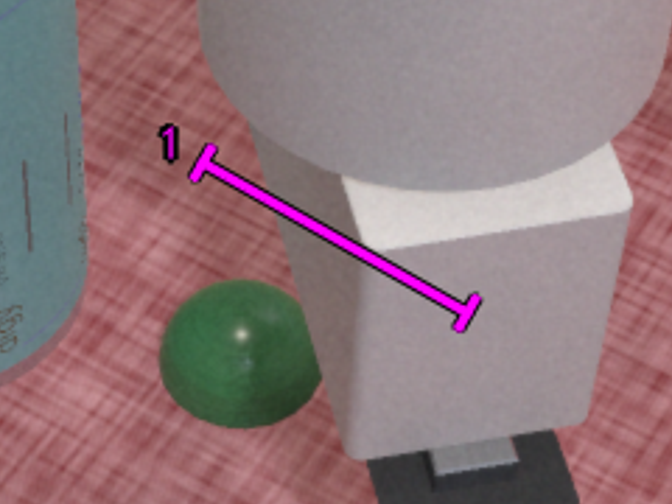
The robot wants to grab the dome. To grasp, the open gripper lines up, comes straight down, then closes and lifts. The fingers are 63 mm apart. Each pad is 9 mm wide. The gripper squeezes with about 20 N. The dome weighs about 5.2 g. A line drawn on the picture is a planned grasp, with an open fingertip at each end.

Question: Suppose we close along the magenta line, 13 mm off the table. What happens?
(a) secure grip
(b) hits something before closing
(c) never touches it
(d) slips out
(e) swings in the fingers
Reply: c
